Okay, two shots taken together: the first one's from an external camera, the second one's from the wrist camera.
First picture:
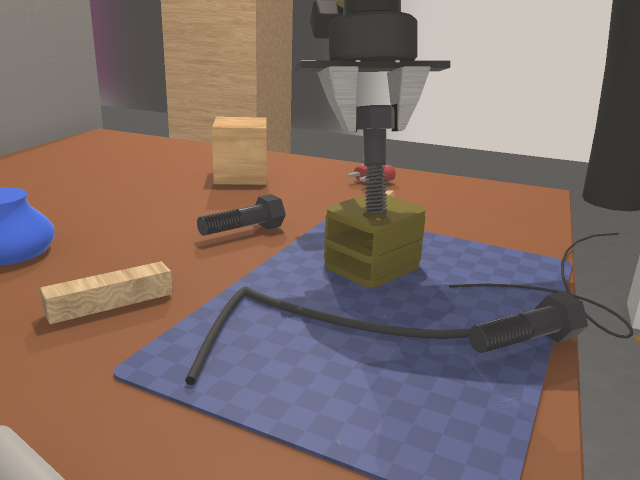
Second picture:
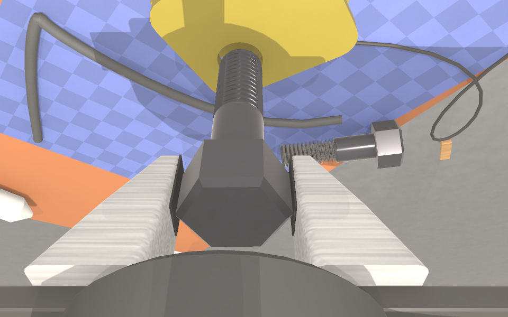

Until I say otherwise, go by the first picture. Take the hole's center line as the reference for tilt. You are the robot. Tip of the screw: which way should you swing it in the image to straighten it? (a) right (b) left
b
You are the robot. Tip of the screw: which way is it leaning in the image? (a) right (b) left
a
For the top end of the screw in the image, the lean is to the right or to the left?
left
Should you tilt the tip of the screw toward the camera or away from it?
away
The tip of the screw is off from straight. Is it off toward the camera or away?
toward
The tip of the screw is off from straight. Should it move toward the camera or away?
away
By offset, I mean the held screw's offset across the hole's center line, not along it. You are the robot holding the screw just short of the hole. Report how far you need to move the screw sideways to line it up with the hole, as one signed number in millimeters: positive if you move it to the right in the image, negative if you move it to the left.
-1 mm
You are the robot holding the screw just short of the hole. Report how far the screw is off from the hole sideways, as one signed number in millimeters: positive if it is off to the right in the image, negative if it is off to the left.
+1 mm
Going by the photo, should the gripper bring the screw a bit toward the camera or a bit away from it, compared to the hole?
A bit away from the camera, 2 mm.
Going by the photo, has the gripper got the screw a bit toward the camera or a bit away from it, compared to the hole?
A bit toward the camera, 2 mm.
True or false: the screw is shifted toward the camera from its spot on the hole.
True
